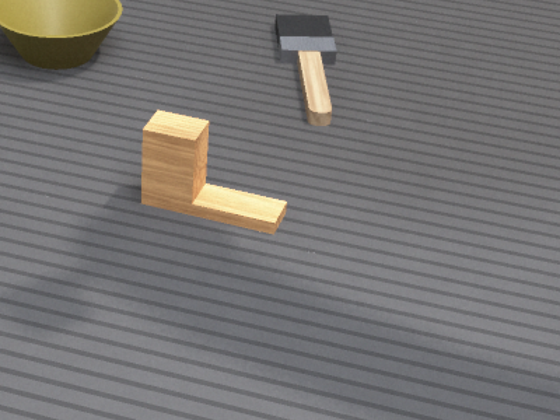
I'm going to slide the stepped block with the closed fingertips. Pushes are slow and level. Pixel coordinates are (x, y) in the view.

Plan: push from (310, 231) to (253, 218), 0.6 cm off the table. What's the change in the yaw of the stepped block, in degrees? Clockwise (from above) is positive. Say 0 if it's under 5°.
0
